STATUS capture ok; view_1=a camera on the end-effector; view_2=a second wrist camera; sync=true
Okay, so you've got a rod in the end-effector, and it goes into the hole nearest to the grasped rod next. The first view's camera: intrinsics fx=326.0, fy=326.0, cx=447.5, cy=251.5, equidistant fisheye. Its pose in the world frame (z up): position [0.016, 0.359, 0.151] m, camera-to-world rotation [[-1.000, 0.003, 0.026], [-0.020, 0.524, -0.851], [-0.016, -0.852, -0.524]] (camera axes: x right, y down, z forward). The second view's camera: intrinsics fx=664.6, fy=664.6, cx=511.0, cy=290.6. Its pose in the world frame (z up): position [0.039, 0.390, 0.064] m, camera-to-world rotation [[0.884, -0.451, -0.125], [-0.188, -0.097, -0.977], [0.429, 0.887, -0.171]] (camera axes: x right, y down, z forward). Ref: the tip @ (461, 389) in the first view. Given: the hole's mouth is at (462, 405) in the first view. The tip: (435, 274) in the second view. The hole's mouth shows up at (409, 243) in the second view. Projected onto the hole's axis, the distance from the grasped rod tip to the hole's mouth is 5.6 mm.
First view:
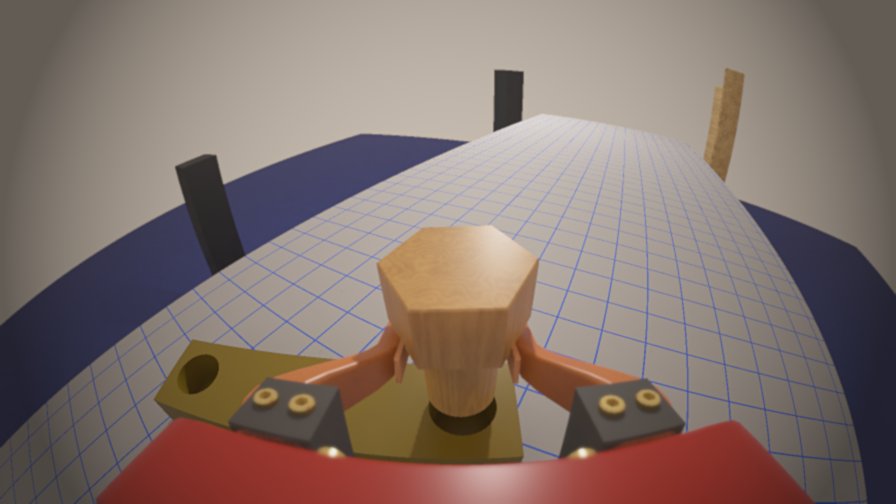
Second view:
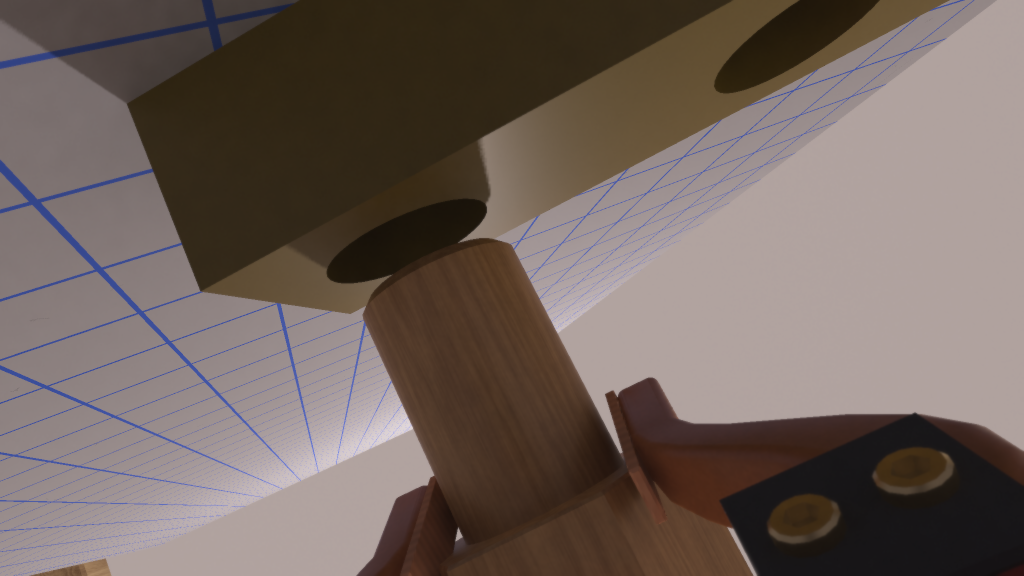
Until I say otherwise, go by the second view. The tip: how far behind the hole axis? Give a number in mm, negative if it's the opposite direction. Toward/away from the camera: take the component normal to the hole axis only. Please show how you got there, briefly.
The second view: tip at (435, 274), hole at (409, 243)
The first view: tip at (461, 389), hole at (462, 405)
Let g be the gap along the axis, d the offset away from the second view's camera, and s the offset to the right in the second view
s ≈ 1.7 mm
In the second view it looks 6.6 mm out along the axis: 0.96 g + 0.3 d = 6.6
In the first view it looks 6.9 mm out along the axis: 0.52 g + 0.84 d + 0.16 s = 6.9
Solving: g = 5.5 mm, d = 4.5 mm
So: 4.5
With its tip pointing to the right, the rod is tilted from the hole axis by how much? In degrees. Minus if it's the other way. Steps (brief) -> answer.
Tip at (435, 274)
50 mm back along its center line: (569, 550)
If it were straight, that would be at (563, 551)
The difference has a component of 6.0 px to the right
At about 6.35 px/mm, that's 6.0 / 6.35 = 0.9 mm
Its rear end leans asin(0.9 / 50) = 1° that way, so its tip points to the left
So: -1
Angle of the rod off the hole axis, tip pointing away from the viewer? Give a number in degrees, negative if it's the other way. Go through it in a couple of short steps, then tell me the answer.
If it were straight, the rod would be seen about 76° from end-on
It's seen about 74° from end-on
Its rear end leans 76 - 74 = 2° toward the viewer, so its tip points away from the viewer
So: 2
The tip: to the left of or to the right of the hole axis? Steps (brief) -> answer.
Tip at (435, 274), hole at (409, 243)
Gap along the axis ≈ 5.6 mm
Pushed straight in, it lands at (421, 246)
Its miss has a component of 10.2 px to the right
Scale that way ≈ 5.91 px/mm
Offset = 10.2 / 5.91 = 1.7 mm
So: right
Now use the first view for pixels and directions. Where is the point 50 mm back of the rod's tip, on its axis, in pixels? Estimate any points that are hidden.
(458, 300)
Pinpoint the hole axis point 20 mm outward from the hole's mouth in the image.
(463, 378)
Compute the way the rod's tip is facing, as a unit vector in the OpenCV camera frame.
[0.04, 0.84, 0.54]
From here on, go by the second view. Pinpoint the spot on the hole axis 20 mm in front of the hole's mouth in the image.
(459, 351)
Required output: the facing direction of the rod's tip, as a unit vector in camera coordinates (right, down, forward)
[-0.45, -0.87, 0.20]
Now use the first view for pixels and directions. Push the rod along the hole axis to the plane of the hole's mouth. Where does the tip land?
(460, 396)
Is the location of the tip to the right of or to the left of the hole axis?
left
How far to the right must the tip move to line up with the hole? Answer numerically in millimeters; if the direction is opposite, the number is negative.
0.8
